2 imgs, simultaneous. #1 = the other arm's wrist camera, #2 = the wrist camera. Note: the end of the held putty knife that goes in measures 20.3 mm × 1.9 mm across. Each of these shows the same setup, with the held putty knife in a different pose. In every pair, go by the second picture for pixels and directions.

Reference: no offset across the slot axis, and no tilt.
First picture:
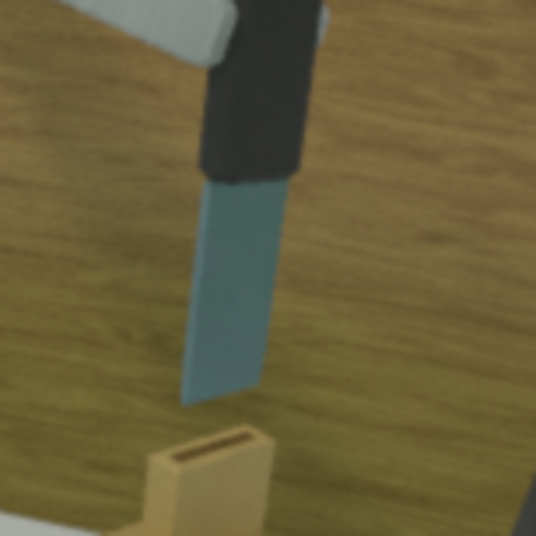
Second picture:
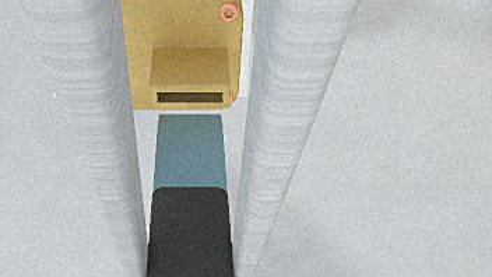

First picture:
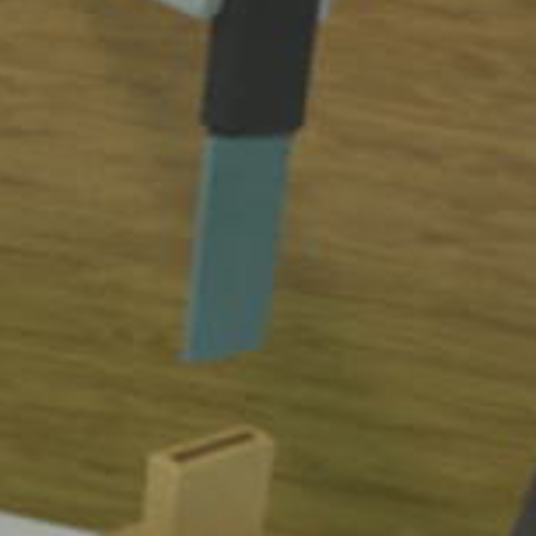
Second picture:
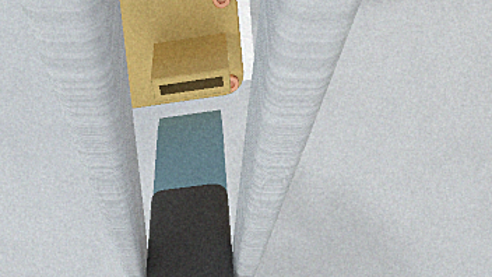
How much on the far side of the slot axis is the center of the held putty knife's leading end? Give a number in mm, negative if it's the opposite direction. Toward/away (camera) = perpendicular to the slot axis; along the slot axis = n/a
0
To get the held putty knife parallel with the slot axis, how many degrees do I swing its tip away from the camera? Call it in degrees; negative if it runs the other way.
0.1
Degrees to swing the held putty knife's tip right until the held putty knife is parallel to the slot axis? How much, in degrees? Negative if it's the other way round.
0.0
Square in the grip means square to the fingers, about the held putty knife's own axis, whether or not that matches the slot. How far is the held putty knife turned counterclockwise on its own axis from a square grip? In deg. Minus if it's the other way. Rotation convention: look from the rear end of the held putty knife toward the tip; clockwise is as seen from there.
8.8
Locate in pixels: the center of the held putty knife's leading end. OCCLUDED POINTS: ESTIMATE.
(190, 115)

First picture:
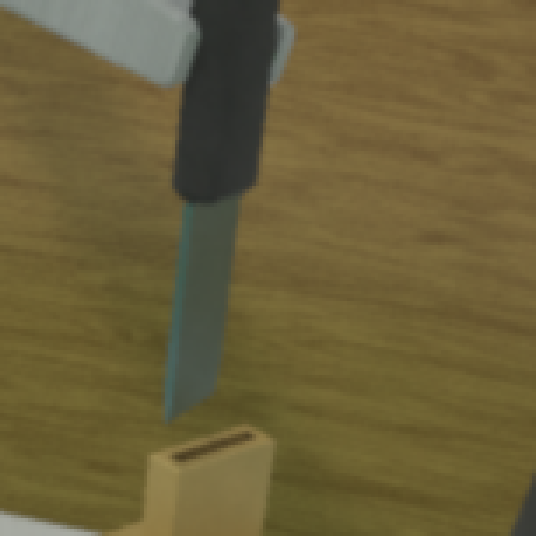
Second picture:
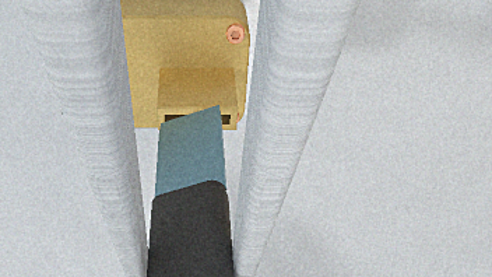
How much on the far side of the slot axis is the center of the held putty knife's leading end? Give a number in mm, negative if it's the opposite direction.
-6
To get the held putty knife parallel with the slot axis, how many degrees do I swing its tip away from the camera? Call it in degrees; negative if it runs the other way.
0.0
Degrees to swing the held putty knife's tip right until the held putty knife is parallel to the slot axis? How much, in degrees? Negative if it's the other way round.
0.0
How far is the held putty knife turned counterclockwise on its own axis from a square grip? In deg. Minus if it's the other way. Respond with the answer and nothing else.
19.3
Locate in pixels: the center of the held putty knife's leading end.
(190, 115)
